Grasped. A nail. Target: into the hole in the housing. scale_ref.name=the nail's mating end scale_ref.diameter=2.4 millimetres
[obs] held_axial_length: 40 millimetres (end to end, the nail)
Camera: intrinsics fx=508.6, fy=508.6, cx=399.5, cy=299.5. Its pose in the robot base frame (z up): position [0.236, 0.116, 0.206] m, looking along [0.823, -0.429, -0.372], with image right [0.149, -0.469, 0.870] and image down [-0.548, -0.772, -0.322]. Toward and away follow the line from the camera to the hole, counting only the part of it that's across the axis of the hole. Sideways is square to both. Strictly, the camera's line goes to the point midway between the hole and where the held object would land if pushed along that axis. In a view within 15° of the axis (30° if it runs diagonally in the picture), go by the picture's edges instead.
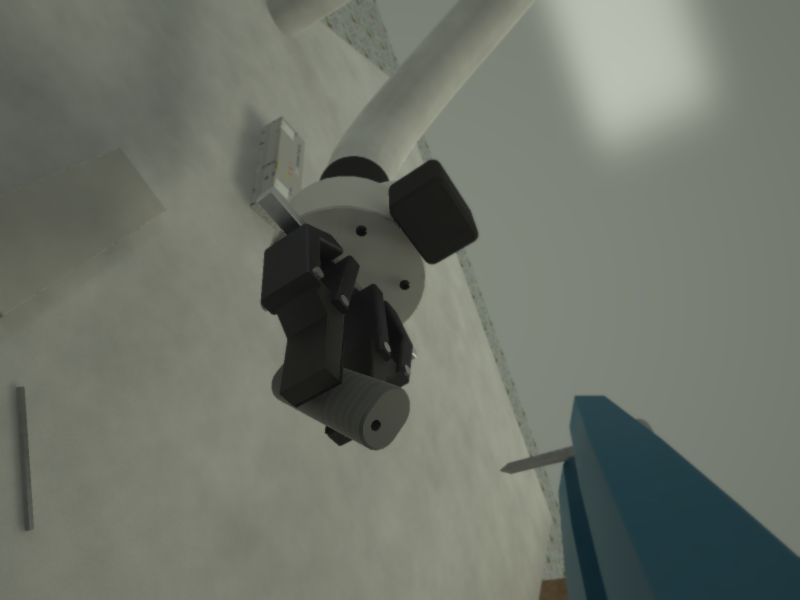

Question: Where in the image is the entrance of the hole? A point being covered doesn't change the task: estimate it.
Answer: (375, 425)

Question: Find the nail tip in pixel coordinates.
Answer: (500, 470)

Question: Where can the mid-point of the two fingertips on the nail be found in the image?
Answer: (577, 440)

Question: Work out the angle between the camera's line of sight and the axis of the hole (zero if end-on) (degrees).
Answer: 39

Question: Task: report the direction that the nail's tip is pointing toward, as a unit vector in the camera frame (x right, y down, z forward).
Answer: [-0.43, 0.42, 0.80]

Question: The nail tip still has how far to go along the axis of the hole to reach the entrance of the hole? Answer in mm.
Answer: 44.2 mm

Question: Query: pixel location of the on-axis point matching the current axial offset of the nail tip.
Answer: (489, 478)

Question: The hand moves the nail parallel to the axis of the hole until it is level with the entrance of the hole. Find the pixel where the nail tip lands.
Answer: (386, 420)

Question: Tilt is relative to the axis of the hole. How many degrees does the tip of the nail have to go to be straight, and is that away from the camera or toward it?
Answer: 22°, toward the camera

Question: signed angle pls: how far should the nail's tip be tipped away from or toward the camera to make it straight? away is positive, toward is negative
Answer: -22°

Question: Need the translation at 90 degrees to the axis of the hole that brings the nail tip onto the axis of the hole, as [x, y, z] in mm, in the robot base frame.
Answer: [-2.8, 1.6, -2.1]

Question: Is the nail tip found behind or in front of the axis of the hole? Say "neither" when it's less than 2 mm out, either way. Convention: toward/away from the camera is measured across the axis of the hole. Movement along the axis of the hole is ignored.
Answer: behind

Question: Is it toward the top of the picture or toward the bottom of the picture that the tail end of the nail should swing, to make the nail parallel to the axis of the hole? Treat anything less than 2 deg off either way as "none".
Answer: down

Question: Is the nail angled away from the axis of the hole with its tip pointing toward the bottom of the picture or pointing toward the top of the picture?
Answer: down

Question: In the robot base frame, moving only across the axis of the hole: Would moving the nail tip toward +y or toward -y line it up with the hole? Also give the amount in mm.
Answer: 1.6 mm +y

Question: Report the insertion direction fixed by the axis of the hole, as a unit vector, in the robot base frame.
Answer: [0.60, 0.00, -0.80]

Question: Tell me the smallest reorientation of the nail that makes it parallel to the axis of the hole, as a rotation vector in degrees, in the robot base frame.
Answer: [22, -12, 17]

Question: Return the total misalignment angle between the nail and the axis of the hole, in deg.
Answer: 30
